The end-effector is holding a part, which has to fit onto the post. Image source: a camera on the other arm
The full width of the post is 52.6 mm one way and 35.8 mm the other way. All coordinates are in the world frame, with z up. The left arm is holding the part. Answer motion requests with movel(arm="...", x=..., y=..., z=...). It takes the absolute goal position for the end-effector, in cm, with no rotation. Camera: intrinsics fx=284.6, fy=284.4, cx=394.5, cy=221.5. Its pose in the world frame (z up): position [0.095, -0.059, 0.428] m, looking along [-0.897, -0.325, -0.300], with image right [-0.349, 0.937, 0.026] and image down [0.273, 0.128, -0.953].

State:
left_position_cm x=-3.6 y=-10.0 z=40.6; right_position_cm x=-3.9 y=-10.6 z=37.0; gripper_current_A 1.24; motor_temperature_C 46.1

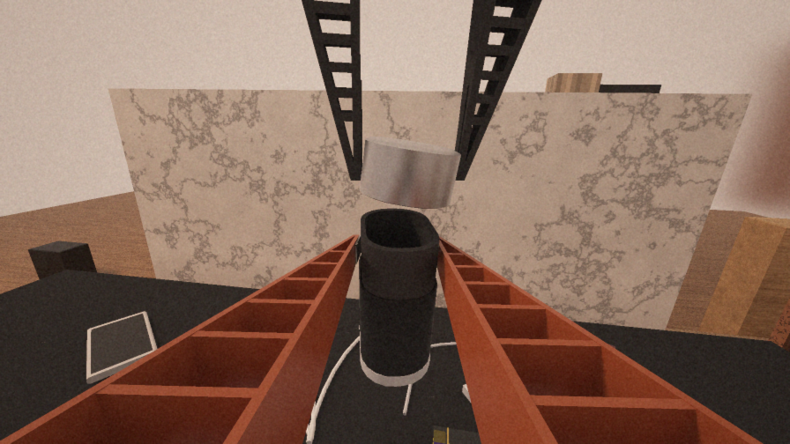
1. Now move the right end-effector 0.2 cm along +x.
movel(arm="right", x=-3.7, y=-10.6, z=37.0)
